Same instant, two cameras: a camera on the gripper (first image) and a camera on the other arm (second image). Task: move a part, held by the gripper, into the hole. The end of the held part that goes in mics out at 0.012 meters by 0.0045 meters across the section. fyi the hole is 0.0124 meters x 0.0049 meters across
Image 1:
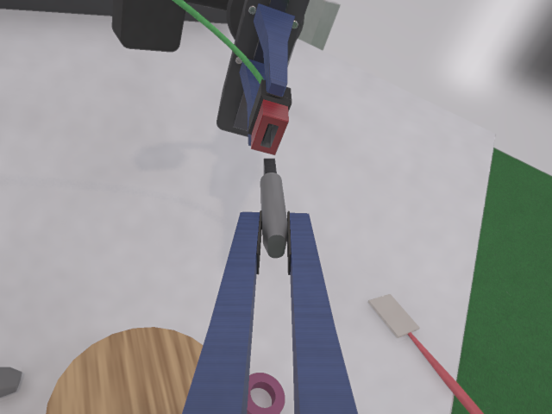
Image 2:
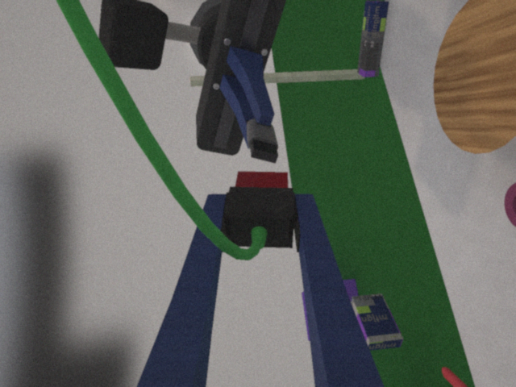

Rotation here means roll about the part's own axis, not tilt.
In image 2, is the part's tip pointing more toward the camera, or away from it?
toward

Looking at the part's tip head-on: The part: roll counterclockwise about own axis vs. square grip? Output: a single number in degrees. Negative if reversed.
0
